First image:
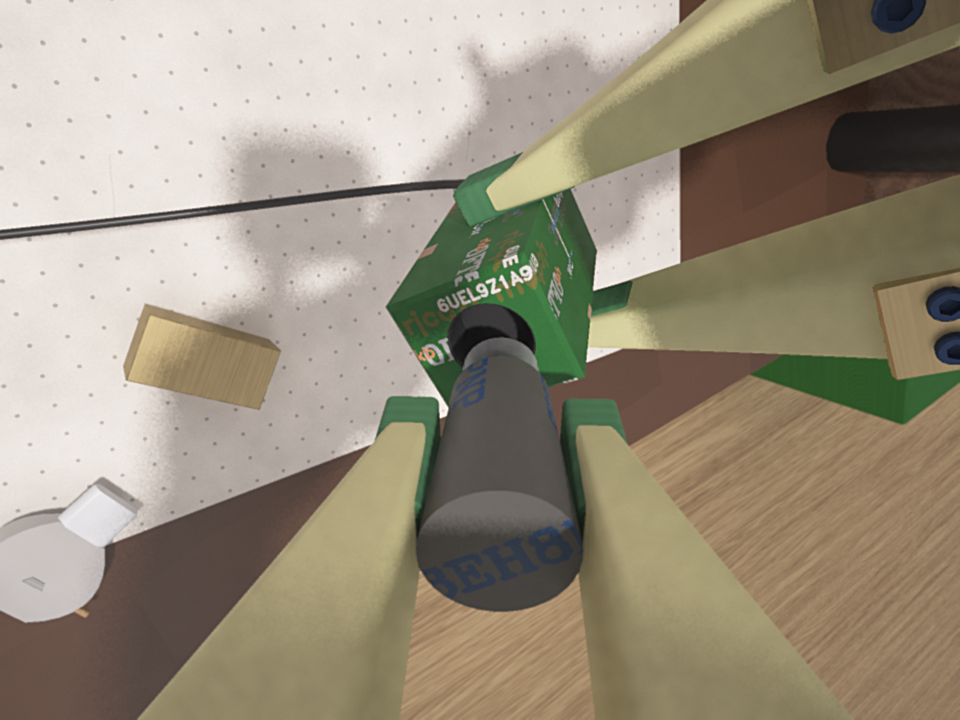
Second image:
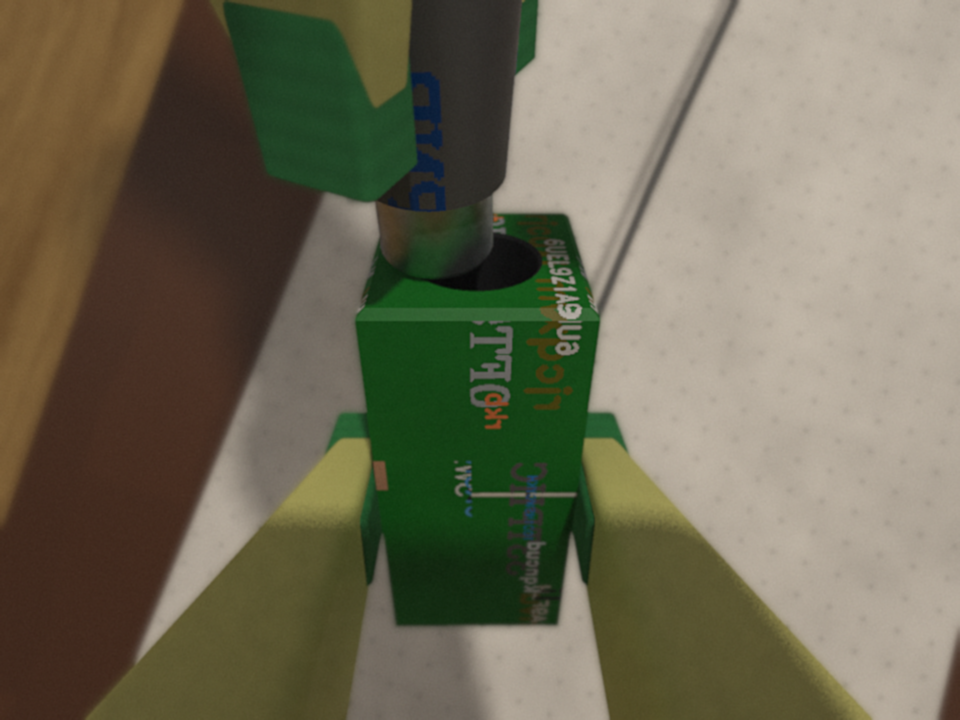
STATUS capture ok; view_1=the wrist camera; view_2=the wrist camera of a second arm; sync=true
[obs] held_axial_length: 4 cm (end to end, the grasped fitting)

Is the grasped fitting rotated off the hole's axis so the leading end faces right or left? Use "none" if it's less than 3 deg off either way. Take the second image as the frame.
none
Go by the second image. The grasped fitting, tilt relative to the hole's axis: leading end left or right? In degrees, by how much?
right, 0.7 deg
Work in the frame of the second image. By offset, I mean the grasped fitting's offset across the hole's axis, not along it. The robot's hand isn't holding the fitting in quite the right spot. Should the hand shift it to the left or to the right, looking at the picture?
It should shift it to the right.
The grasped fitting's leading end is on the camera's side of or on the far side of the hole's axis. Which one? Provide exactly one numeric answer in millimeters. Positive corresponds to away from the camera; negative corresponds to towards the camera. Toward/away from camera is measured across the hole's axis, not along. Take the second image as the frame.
+0.2
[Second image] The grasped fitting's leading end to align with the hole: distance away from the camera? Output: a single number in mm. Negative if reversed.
-0.2
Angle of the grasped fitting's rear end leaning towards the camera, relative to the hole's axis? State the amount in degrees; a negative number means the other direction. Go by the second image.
+10.0
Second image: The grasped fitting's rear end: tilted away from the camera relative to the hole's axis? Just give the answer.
no
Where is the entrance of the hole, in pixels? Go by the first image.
x=491, y=343
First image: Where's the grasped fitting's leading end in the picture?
x=500, y=369
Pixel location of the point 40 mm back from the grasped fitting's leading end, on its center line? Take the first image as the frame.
x=499, y=554
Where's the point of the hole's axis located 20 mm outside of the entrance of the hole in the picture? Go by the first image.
x=465, y=419
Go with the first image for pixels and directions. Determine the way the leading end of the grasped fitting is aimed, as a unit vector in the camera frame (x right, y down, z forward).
[0.03, -0.49, 0.87]
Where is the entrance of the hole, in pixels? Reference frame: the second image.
x=476, y=258
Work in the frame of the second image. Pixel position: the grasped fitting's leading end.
x=437, y=245
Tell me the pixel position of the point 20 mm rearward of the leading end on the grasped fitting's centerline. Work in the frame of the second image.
x=425, y=53
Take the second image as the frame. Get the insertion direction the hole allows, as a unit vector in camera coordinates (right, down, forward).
[0.00, 0.81, 0.59]
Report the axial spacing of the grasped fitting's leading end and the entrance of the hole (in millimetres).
1.5 mm
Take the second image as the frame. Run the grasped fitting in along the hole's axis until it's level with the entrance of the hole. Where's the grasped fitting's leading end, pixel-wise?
x=437, y=258
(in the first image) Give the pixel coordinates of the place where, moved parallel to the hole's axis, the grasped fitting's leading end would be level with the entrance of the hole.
x=502, y=364
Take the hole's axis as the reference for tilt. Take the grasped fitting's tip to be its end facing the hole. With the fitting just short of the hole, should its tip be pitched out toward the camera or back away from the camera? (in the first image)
Out toward the camera
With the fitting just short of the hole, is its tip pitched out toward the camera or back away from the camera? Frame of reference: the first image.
Back away from the camera
